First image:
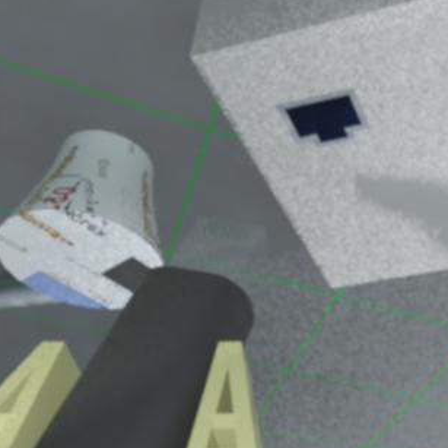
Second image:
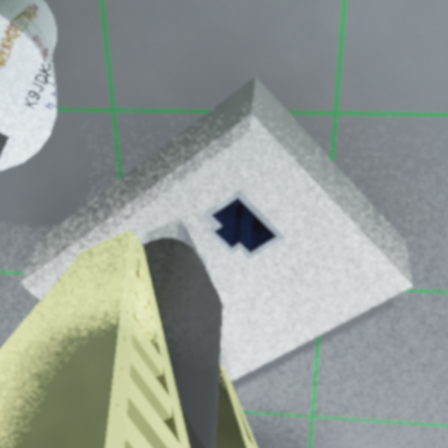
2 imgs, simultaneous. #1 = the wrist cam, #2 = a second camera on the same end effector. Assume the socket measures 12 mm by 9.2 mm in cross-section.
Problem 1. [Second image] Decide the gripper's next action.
Swing the held Ethernet plug's rear end 16° further from the camera, pivoting on its tip. Turn it 15° anticlockwise, as seen from its rear end. Shift the held Ethernet plug 11 mm to the right and 9 mm further from the camera. Then slide it straight in.
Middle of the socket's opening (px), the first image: (323, 116)
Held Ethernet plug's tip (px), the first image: (236, 235)
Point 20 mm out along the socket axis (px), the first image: (317, 203)
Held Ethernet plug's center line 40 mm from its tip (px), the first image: (129, 426)
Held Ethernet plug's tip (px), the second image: (178, 253)
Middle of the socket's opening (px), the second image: (244, 225)
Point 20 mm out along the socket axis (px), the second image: (238, 291)
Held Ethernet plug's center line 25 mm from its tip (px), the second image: (165, 320)
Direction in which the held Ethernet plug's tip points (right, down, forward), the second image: [0.10, -0.35, 0.93]
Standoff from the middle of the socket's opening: 23 mm
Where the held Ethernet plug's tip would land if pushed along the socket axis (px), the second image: (193, 179)
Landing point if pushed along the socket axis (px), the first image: (249, 135)

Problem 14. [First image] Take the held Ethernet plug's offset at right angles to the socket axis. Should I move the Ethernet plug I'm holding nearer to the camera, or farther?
I should move it nearer.

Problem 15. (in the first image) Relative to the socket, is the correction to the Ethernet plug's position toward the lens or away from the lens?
Toward the lens
